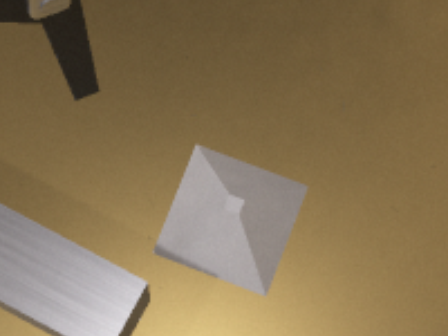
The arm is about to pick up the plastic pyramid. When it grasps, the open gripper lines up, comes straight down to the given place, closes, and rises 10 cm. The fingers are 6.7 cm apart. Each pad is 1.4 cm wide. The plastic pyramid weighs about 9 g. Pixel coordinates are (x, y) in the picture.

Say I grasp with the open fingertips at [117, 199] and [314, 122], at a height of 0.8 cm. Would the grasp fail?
Yes
